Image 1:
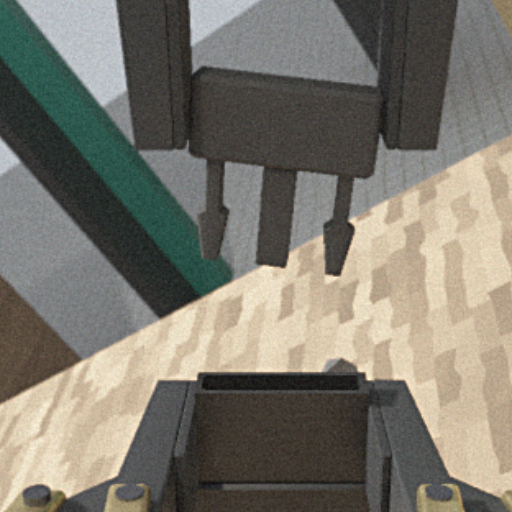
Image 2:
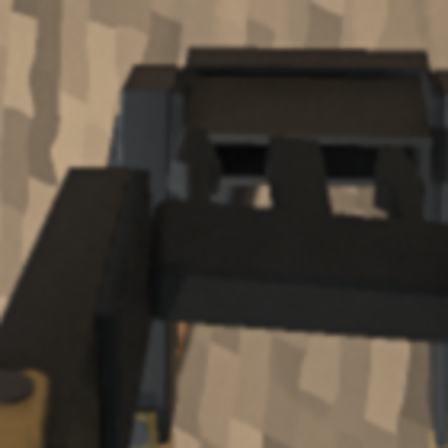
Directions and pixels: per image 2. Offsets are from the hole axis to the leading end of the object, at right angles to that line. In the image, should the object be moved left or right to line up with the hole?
Right

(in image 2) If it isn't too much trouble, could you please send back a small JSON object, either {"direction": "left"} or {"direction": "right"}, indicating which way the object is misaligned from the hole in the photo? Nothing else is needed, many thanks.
{"direction": "left"}

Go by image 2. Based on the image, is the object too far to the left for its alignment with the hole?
Yes

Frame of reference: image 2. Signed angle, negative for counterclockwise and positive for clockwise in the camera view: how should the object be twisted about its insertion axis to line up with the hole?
-7°

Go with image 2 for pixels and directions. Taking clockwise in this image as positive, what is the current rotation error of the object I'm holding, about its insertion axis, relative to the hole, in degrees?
+7°

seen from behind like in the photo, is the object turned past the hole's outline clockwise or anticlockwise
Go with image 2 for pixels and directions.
clockwise

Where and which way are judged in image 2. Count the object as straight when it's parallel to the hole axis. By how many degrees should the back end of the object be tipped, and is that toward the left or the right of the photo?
5°, toward the left.

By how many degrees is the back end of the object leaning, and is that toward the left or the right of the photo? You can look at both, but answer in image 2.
5°, toward the right.

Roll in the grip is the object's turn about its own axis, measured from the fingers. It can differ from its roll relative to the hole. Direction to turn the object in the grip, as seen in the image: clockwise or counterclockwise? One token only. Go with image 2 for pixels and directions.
counterclockwise

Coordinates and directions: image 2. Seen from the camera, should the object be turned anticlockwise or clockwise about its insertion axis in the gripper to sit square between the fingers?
Anticlockwise

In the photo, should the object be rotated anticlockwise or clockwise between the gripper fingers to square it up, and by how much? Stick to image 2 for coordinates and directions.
It should be rotated 7° anticlockwise between the fingers.

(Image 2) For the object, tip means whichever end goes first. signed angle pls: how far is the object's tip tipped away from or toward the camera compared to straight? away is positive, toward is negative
-2°

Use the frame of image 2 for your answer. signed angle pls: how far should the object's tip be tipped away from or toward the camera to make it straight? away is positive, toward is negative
+2°

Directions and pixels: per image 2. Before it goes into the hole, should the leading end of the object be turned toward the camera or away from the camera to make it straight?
away

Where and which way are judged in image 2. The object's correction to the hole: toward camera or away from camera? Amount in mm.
Away from camera, 11.3 mm.
